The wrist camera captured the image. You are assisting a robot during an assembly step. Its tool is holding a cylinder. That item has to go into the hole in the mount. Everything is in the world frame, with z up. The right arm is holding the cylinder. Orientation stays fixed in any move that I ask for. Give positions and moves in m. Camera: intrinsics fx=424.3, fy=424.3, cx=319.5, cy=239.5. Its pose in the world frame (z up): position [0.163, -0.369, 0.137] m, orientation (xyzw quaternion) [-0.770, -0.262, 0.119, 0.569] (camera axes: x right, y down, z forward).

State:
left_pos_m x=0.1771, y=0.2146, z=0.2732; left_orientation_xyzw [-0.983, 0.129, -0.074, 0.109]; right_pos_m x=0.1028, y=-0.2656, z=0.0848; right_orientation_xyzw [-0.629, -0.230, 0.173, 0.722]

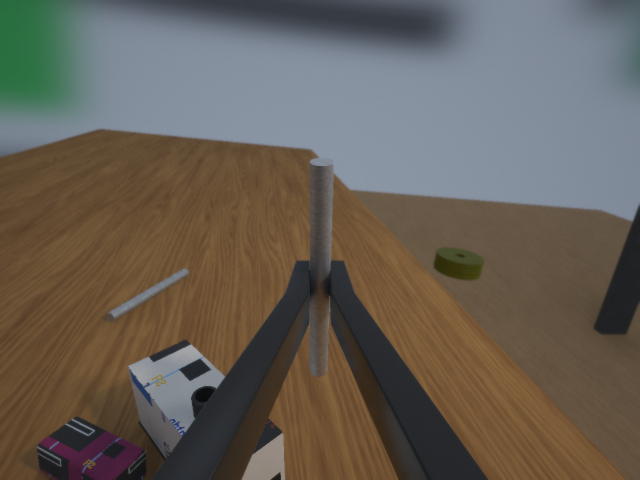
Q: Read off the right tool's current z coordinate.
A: 0.0848

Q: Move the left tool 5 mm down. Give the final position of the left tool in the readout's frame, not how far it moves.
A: x=0.1771, y=0.2146, z=0.2682

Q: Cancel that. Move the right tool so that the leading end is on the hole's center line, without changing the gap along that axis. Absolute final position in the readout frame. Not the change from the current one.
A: x=0.0743, y=-0.2907, z=0.0802
